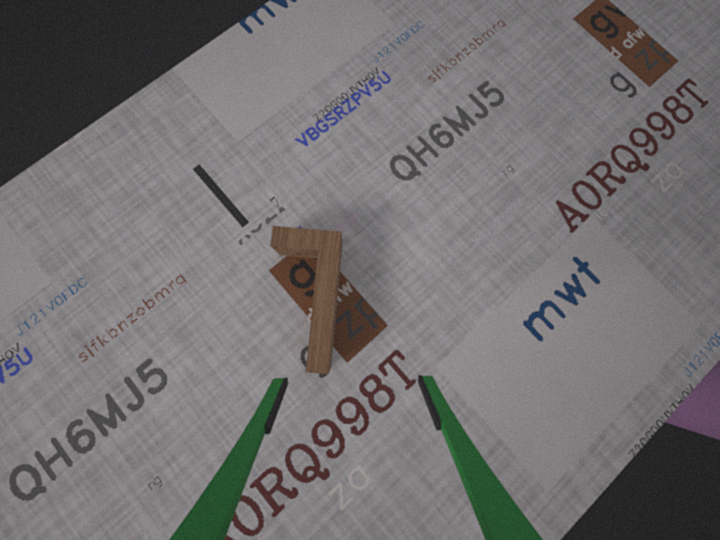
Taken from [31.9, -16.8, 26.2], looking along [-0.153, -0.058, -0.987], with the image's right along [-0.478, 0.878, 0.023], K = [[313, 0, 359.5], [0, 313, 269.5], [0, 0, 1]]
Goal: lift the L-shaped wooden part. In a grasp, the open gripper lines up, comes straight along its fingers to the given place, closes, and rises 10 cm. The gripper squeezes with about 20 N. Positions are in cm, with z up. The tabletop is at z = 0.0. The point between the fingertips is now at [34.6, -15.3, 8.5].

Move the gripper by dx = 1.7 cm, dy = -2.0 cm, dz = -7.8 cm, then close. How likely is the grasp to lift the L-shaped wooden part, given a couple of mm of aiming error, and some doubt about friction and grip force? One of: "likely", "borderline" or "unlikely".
borderline

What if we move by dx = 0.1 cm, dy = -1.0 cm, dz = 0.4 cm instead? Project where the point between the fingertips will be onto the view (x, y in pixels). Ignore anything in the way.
[335, 374]

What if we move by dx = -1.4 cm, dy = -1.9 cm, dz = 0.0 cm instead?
[334, 339]

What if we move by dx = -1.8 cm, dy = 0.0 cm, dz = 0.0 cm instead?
[369, 349]

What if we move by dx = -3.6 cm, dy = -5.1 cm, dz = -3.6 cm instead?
[312, 285]

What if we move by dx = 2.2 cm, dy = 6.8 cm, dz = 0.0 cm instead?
[448, 483]

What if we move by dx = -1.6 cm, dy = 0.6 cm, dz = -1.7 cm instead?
[374, 354]

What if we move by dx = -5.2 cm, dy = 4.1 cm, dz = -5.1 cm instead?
[437, 328]
